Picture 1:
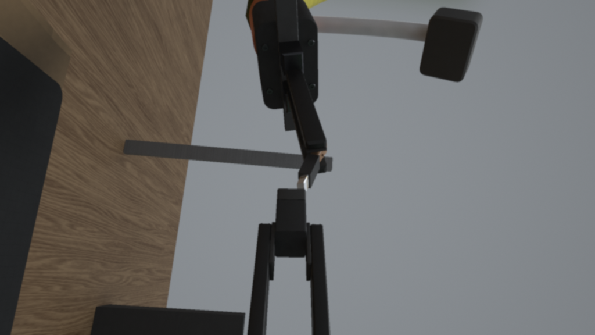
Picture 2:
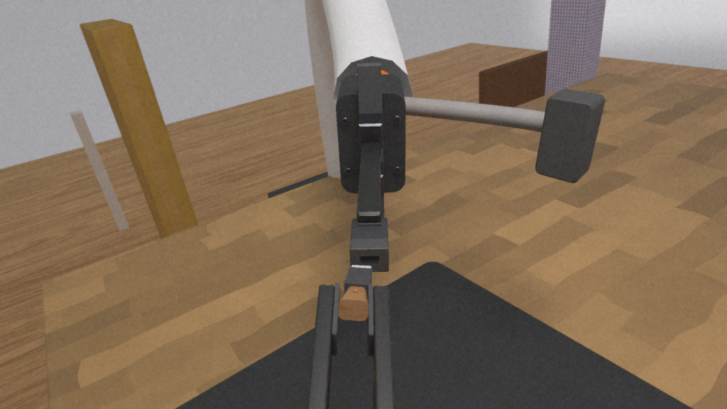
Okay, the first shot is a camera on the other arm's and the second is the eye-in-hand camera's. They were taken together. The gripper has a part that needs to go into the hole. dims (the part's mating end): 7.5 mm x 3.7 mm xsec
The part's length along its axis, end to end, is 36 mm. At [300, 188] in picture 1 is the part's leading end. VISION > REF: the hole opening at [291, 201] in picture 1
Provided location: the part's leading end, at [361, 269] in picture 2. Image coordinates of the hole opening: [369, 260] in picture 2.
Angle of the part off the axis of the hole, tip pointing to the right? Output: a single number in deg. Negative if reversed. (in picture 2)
3

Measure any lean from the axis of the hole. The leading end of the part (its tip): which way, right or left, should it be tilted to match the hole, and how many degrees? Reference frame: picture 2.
Left, 3°

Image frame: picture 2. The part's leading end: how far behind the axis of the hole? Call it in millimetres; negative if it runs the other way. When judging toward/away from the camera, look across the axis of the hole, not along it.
-4.1

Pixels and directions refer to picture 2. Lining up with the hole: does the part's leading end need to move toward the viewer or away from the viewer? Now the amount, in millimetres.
4.1 mm away

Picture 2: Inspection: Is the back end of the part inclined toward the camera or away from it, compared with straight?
The back end is inclined 17° toward the camera.

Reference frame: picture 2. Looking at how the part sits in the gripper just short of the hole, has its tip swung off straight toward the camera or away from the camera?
Its tip has swung 17° away from the camera.

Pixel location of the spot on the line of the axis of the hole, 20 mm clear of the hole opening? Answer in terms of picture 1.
[291, 172]

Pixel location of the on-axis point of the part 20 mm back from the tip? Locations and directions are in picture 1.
[312, 163]

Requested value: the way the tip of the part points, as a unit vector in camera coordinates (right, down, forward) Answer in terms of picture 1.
[-0.30, 0.57, -0.76]

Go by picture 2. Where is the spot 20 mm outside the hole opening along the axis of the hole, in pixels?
[368, 292]

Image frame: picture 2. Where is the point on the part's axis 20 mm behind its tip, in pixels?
[357, 289]

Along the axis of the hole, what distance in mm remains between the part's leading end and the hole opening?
11.6 mm

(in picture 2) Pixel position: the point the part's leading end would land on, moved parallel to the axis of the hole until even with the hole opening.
[362, 252]

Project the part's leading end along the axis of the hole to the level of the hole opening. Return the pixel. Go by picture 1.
[300, 206]
